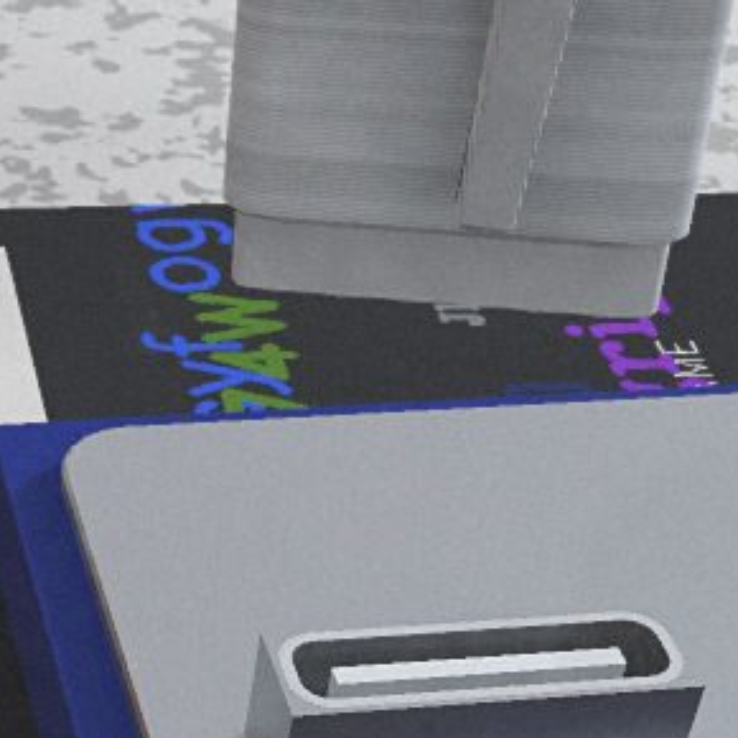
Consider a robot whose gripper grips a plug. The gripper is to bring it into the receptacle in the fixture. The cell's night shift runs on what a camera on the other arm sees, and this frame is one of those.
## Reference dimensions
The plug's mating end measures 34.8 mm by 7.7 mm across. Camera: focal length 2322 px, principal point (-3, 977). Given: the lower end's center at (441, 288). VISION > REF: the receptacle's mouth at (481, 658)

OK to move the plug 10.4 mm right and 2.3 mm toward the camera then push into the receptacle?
No. Tilt the plug's top 4° right and 9° toward the camera, pivoting on its lower end. Turn it 19° counterclockwise, as seen from its top. Then make that move, and guide it straight in.
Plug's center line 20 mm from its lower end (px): (476, 36)
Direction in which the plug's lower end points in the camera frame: [-0.02, 0.80, 0.60]
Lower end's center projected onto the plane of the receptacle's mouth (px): (373, 622)
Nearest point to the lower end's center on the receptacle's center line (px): (565, 324)
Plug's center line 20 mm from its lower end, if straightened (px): (489, 53)
